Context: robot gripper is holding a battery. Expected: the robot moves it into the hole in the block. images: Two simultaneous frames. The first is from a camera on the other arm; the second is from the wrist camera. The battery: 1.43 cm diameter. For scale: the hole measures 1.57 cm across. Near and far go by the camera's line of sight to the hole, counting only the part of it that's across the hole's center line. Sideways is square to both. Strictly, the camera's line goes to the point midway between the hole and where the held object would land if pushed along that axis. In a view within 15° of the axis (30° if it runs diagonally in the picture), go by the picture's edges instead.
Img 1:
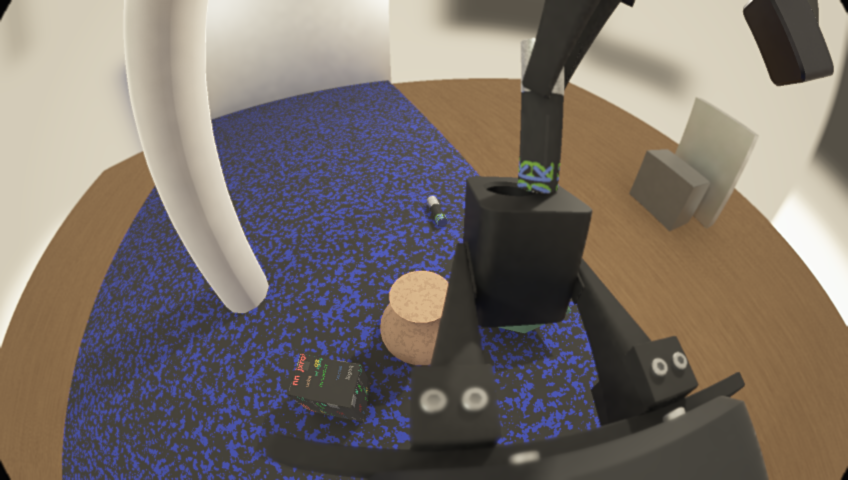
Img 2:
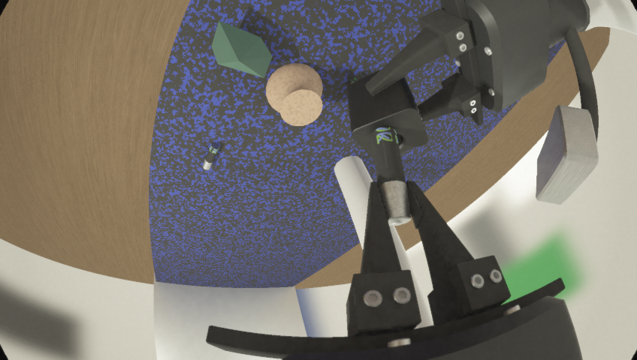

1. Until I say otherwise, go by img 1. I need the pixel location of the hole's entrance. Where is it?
(509, 188)
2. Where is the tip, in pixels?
(537, 187)
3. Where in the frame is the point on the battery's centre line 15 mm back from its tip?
(540, 144)
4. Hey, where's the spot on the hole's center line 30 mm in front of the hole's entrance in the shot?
(514, 98)
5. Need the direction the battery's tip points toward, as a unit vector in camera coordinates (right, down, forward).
[0.02, 0.91, 0.41]
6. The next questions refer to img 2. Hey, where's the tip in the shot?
(383, 134)
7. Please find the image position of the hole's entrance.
(390, 143)
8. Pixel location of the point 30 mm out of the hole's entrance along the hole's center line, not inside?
(399, 188)
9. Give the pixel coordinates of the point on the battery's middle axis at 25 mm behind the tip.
(390, 173)
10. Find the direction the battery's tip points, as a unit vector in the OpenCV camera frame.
[0.01, -0.90, 0.44]
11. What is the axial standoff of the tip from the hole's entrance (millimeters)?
0.4
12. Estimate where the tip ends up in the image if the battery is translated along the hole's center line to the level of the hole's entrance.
(383, 133)
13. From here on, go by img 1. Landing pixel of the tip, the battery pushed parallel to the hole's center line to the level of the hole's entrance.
(537, 188)
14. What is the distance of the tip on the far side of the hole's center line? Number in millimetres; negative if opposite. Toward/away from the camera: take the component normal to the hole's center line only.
4.0
